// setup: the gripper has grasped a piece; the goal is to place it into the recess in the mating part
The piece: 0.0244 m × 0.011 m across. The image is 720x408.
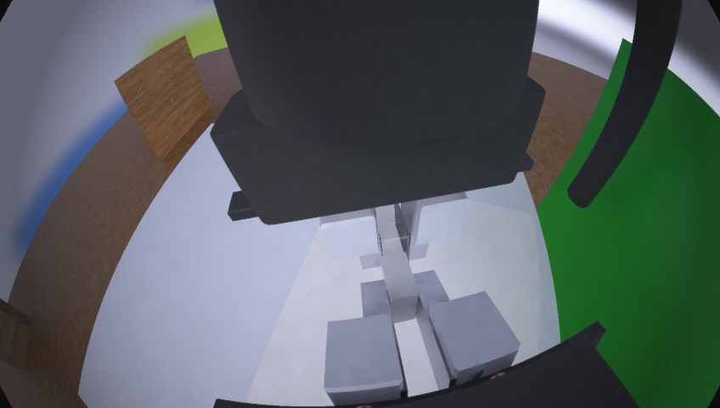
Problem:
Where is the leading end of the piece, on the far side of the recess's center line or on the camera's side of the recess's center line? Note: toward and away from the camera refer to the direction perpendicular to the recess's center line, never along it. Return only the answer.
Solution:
Camera's side
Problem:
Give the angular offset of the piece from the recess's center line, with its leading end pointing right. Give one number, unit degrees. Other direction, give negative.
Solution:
-1
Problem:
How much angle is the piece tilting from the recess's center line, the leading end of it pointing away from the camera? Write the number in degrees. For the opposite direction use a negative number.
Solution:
-1
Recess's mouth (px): (395, 257)
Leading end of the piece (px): (393, 269)
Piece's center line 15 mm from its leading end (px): (400, 298)
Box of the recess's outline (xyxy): [381, 238, 407, 273]
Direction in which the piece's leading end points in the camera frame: [-0.14, -0.64, 0.76]
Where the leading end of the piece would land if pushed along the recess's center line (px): (388, 252)
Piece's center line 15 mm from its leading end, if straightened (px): (400, 298)
